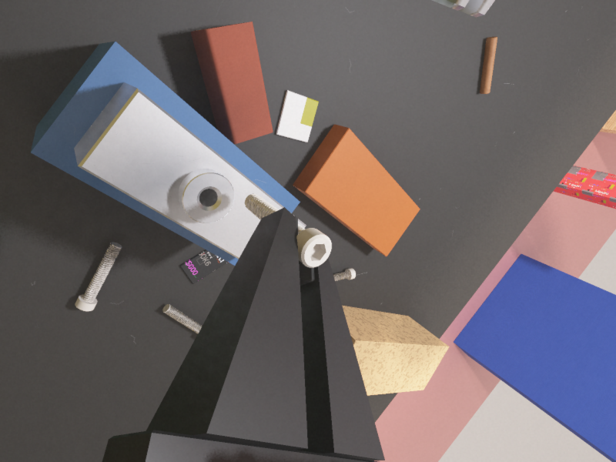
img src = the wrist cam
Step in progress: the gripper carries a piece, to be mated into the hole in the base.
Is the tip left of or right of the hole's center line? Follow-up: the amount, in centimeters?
right, 1.53 cm

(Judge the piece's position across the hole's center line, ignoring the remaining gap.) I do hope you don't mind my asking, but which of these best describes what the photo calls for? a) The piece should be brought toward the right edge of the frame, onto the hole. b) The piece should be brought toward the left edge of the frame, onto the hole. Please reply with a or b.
b

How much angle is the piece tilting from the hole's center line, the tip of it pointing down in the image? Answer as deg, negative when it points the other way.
-0.3
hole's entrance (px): (209, 198)
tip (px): (252, 201)
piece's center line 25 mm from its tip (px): (279, 222)
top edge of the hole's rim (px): (208, 189)
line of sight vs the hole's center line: 26.0°
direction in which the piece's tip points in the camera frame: [-0.54, -0.41, 0.74]
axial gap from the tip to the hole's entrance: 1.23 cm
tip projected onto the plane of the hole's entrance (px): (241, 193)
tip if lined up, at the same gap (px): (219, 207)
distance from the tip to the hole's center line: 1.53 cm
